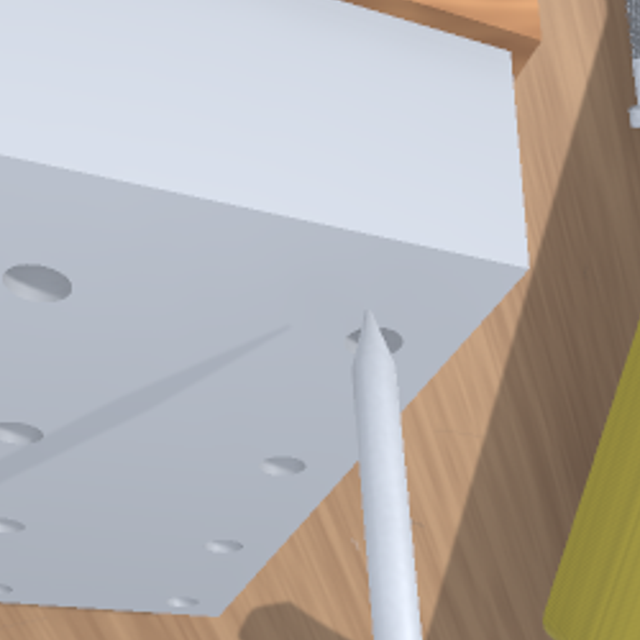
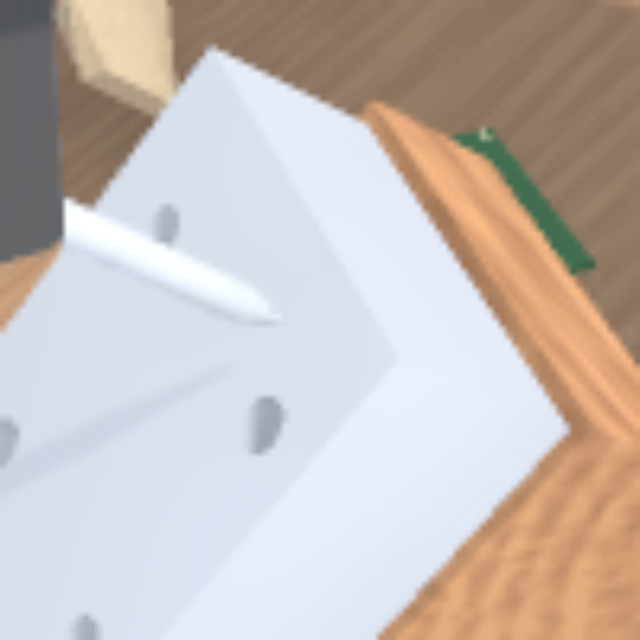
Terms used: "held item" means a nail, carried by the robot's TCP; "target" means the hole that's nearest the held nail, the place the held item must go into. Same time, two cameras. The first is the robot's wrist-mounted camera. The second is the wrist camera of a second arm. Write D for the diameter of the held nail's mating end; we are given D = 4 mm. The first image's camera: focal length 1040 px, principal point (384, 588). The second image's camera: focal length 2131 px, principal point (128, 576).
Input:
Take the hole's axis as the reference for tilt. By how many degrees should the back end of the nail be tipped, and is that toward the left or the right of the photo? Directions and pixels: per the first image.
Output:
2.7°, toward the left.
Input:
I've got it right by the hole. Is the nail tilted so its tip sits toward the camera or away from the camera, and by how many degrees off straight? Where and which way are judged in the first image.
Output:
Tip away from the camera, 2.1°
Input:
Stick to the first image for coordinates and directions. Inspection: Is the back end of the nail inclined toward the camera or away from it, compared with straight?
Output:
The back end is inclined 2.1° toward the camera.
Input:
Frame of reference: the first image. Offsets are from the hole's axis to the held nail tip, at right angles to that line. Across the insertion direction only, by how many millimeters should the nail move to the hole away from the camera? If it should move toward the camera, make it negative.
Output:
+10.0 mm
